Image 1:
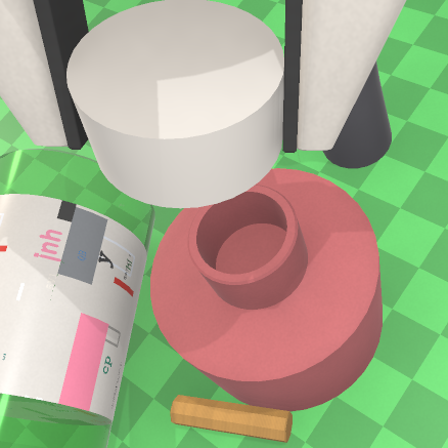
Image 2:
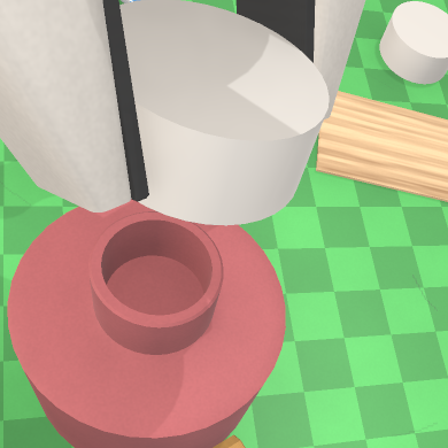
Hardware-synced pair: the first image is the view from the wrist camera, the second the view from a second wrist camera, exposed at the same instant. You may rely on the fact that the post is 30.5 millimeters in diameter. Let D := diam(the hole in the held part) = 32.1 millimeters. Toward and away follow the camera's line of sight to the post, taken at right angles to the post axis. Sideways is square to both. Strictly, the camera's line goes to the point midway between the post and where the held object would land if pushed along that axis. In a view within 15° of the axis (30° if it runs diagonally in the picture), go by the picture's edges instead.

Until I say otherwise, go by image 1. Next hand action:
Tilt the held part's upper end 14° left, pivoting on its bottom. Shift the held part 5.3 mm farther from the camera. Then slide it straight on.

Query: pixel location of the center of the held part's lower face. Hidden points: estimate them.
[189, 136]

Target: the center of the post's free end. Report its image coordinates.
[241, 231]

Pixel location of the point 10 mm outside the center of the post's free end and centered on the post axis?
[230, 211]

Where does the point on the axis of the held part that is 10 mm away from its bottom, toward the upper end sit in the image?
[181, 91]

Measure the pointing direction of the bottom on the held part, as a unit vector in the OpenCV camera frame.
[0.00, 0.49, 0.87]

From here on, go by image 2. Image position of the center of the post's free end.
[158, 266]

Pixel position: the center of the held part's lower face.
[198, 151]

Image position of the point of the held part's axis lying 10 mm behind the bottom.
[209, 97]

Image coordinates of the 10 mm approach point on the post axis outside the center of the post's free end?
[159, 243]

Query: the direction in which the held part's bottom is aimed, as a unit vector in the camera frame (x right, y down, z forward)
[-0.30, 0.58, 0.76]

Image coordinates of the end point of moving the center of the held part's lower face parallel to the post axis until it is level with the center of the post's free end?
[179, 275]

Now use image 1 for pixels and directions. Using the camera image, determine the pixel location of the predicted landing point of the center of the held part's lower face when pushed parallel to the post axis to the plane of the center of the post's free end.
[248, 247]
